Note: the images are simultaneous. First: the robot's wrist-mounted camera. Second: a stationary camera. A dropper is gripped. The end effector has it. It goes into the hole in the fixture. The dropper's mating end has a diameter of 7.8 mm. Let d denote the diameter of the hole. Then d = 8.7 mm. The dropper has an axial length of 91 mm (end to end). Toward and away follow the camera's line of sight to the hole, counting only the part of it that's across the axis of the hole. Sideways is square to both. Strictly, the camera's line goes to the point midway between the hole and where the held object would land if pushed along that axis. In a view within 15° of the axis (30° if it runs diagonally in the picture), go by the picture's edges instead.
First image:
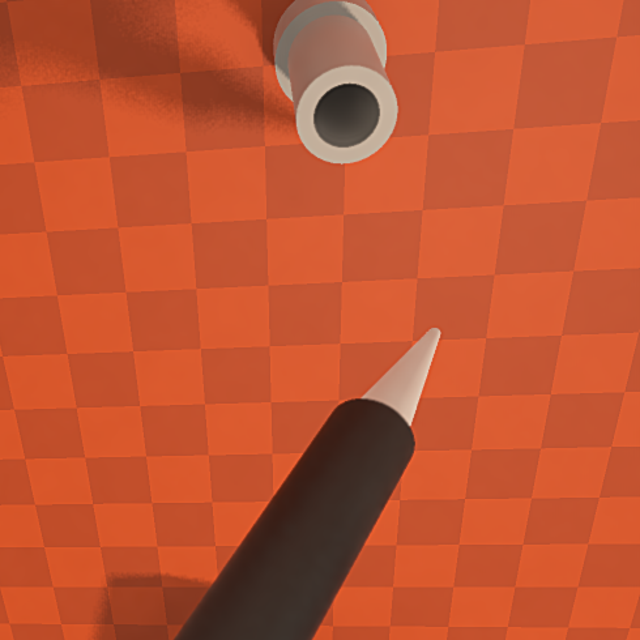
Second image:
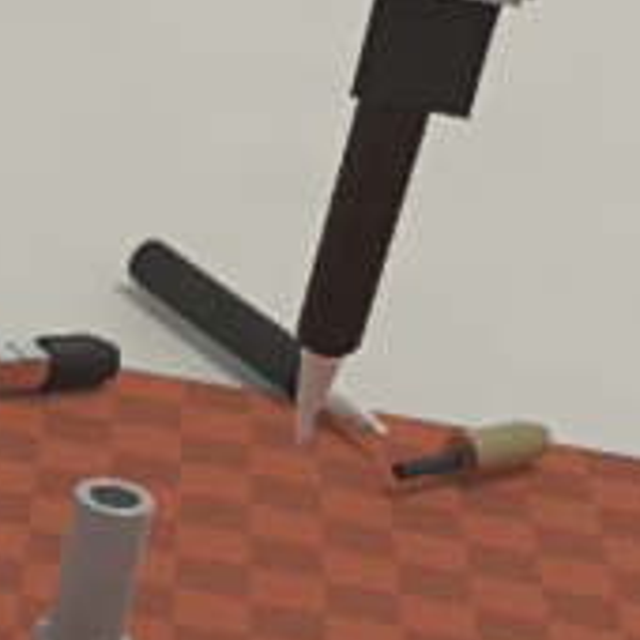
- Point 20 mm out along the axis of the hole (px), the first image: (362, 173)
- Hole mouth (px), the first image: (346, 116)
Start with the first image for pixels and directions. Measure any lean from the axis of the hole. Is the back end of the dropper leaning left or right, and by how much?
Left, 23°
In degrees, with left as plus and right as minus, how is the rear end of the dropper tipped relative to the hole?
+23°
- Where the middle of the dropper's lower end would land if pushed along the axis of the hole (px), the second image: (284, 496)
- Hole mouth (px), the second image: (114, 496)
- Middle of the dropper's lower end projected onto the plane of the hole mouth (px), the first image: (423, 298)
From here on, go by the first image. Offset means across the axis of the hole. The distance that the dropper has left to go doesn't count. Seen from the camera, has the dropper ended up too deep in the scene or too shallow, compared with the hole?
Too deep
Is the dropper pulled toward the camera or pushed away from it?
pushed
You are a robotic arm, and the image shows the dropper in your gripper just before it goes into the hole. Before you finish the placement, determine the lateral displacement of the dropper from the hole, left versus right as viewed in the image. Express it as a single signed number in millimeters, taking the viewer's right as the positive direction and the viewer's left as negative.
+2.7 mm
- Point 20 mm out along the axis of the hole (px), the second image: (139, 385)
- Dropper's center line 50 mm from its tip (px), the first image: (295, 556)
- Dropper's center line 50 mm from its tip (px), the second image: (358, 230)
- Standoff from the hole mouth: 9.7 mm
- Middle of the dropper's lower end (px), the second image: (297, 443)
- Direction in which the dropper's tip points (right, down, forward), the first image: [0.52, -0.50, 0.69]
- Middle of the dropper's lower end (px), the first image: (434, 332)
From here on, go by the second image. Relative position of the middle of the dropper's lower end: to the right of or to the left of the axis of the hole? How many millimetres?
Right, 27.3 mm
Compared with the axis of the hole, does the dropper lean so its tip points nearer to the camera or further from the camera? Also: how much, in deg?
Further, 25 deg
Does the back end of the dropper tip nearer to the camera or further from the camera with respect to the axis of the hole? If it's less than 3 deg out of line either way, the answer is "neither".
Nearer
